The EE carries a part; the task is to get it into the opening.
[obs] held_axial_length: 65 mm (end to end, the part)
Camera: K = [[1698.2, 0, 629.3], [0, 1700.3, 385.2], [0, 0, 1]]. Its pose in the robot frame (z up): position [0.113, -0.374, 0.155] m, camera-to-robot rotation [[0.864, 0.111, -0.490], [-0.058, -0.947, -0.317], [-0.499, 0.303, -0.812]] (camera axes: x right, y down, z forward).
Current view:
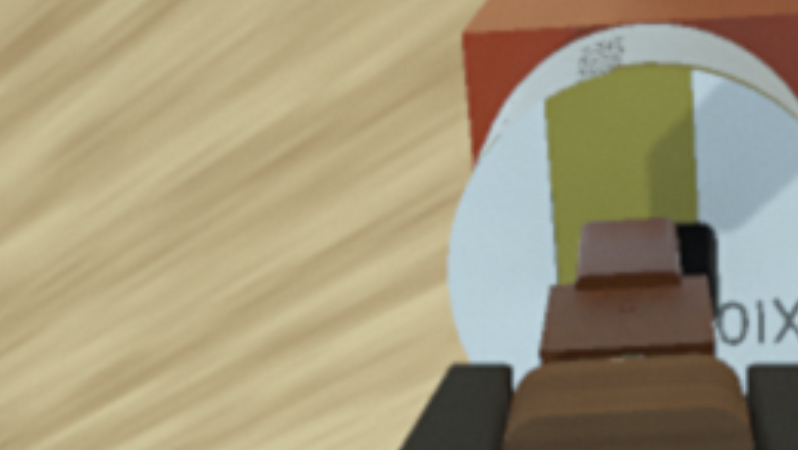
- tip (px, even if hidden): (630, 264)
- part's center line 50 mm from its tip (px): (629, 417)
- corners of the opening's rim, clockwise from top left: (610, 229), (713, 223), (718, 322), (617, 327)
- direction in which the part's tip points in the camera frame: [0.00, -0.32, 0.95]
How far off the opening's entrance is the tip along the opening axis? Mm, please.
Can't tell exactly from nearly end-on: about 0 to 16 mm. A look from the side would settle it.
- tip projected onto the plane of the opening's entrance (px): (630, 247)
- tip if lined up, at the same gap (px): (666, 293)
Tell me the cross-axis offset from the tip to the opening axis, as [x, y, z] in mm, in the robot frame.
[3.3, -3.6, -1.9]
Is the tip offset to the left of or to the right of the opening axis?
left
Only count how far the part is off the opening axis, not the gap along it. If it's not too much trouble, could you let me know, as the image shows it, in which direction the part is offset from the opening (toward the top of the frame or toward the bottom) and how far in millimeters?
Toward the top of the frame, 3.4 mm
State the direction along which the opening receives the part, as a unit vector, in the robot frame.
[-0.50, 0.00, -0.87]
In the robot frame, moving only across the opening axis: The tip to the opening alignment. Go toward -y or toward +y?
-y
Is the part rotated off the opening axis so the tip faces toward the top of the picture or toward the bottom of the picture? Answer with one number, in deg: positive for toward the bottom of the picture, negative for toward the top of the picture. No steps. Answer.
0
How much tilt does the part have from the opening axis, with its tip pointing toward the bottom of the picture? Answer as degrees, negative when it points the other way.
0
